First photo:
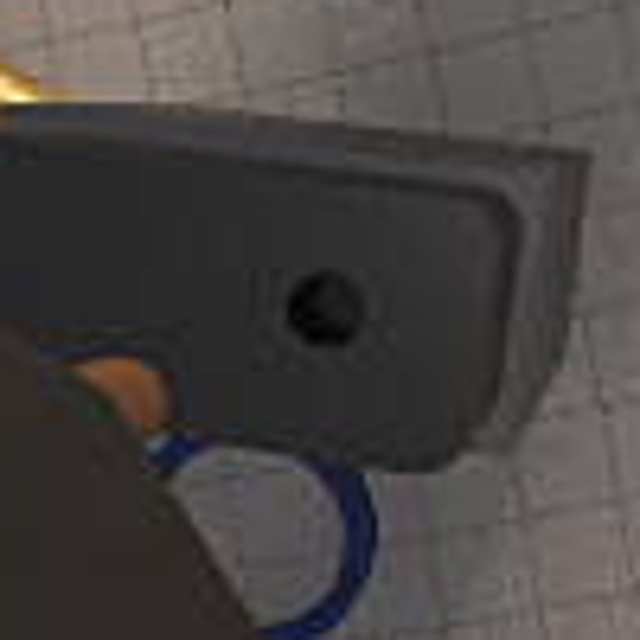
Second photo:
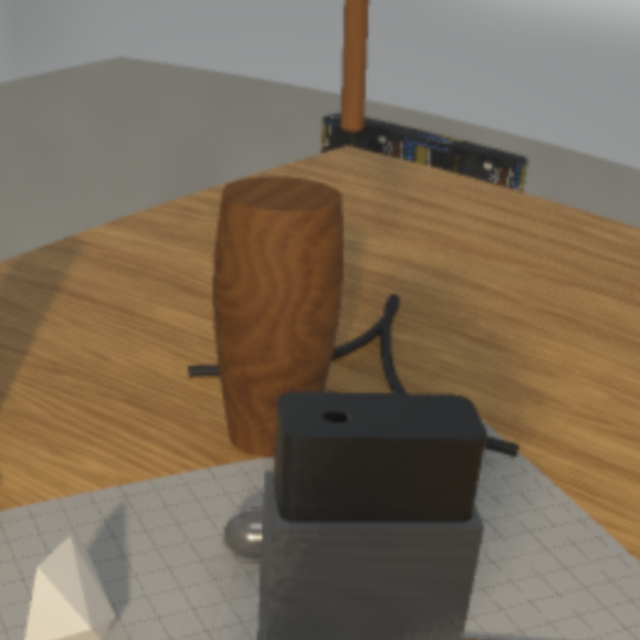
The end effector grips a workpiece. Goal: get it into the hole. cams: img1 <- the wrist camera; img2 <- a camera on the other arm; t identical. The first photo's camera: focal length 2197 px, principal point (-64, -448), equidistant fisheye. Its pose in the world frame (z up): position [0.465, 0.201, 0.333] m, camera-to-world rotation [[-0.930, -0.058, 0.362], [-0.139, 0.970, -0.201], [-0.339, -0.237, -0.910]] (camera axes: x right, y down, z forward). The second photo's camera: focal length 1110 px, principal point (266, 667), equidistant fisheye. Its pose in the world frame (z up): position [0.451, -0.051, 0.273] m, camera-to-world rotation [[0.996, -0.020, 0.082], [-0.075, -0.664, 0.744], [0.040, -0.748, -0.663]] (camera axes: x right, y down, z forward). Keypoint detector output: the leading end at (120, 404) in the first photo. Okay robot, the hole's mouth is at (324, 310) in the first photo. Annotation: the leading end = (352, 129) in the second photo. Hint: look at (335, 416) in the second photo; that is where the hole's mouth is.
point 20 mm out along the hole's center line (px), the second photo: (341, 353)
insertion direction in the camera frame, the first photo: [0.34, 0.24, 0.91]

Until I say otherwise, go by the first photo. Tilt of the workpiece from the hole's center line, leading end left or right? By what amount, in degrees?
Hard to tell from this view: somewhere between 31° left and 1° right. I'd look again from closer, or from another side.
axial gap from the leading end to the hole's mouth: 84.6 mm
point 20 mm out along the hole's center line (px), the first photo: (285, 332)
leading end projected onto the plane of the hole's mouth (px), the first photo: (349, 287)
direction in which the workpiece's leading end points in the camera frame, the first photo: [0.29, 0.28, 0.91]

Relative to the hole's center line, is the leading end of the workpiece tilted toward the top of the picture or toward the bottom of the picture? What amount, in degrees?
Can't tell exactly from this view: somewhere between 17° up and 15° down. A closer look or another angle would help.
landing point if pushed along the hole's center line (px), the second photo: (329, 420)

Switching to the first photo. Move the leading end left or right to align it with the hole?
left

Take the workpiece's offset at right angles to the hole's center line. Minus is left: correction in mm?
-2.5 mm

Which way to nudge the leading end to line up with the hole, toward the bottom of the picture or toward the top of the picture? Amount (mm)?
2.3 mm down

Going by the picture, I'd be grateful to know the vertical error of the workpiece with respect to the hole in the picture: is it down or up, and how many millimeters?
Up, 2.3 mm

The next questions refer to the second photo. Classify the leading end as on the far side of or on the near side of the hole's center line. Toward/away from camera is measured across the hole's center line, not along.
near side

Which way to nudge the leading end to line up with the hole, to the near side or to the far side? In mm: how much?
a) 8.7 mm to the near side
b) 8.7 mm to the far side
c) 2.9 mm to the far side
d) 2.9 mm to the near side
c
